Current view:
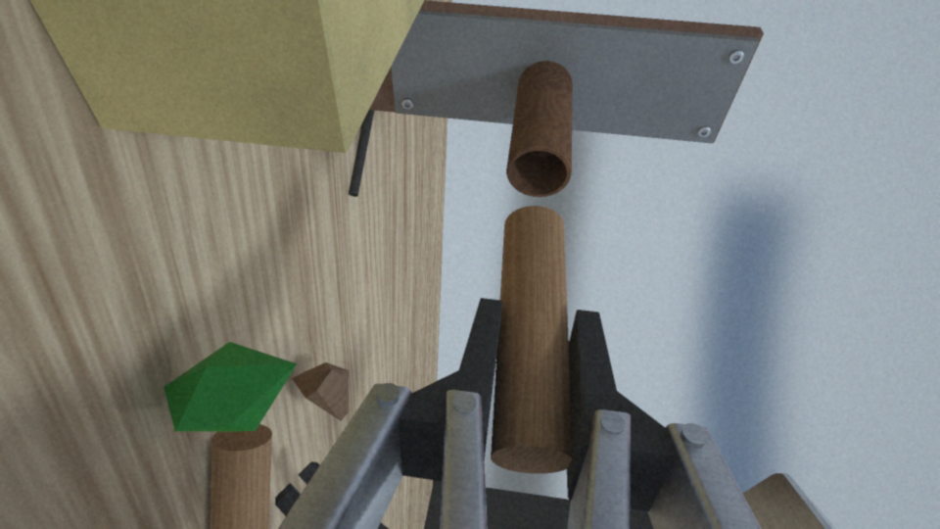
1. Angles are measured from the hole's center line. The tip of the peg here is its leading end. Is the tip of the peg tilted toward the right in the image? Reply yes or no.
no
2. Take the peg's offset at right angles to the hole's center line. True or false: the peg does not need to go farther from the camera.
True
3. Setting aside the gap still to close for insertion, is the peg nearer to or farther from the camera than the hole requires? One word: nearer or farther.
farther
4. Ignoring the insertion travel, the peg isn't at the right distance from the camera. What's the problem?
It's too far from the camera.
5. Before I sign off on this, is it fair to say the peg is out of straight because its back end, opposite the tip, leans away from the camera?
Yes
